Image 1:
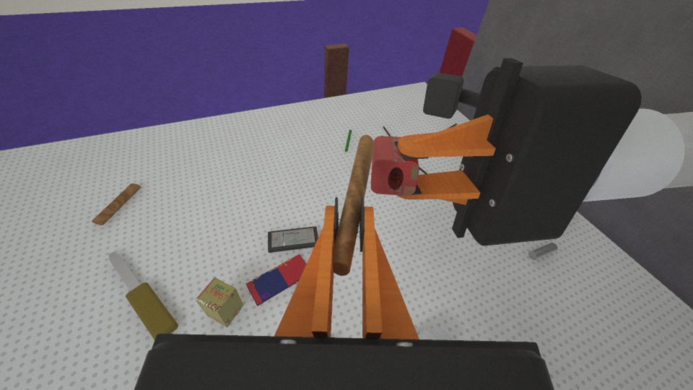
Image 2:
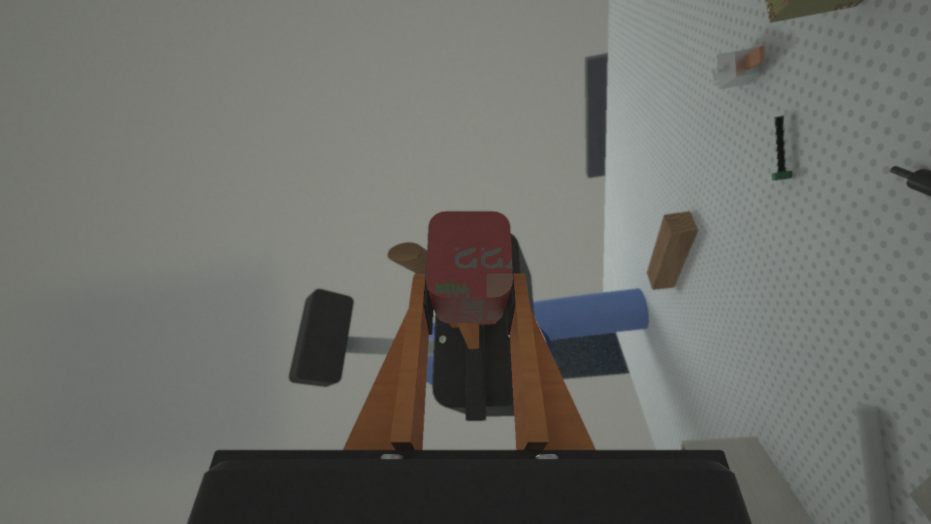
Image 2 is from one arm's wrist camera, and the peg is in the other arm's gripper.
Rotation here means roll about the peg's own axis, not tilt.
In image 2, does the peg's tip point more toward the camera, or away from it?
toward
